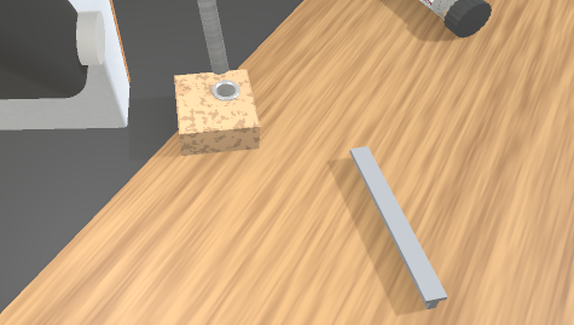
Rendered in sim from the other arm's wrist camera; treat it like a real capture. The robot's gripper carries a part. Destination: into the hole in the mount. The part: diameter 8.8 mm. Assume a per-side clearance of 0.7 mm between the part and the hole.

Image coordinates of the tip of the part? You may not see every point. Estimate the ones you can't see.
(220, 70)

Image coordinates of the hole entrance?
(225, 89)

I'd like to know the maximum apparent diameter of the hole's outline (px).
19

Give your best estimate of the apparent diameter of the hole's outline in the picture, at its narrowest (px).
13

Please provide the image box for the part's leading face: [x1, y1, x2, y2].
[212, 65, 228, 74]

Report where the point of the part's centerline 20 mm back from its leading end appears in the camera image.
(214, 37)

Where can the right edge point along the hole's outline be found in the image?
(235, 89)

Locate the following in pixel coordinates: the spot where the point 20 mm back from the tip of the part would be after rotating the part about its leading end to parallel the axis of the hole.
(220, 41)

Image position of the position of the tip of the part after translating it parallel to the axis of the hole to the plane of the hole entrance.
(220, 88)

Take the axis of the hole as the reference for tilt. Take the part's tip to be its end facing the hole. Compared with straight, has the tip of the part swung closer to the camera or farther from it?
closer

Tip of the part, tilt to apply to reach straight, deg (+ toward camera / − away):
-11°

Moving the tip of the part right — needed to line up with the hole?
Yes

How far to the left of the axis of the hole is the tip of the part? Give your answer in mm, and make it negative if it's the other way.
3

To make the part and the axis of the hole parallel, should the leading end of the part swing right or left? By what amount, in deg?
9° left

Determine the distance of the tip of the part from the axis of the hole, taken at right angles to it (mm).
3
